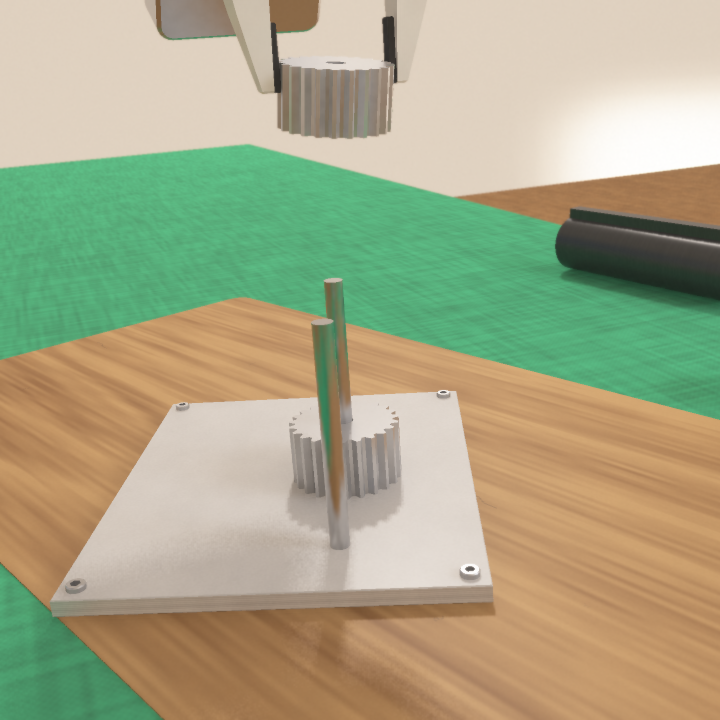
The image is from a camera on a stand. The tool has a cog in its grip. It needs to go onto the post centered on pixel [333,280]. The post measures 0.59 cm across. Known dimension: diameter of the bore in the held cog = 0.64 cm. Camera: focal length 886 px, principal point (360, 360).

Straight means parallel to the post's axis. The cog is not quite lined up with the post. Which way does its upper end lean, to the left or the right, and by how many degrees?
To the right, 5°
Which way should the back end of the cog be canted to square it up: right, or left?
It should be canted left.
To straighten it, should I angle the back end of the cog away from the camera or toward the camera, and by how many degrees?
Away from the camera, 6 degrees
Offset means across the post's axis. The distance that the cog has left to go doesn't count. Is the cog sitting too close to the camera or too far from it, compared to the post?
Too far
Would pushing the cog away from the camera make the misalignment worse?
Yes
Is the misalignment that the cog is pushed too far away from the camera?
Yes
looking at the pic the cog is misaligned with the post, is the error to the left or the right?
to the right
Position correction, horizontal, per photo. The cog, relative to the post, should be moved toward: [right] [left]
Left
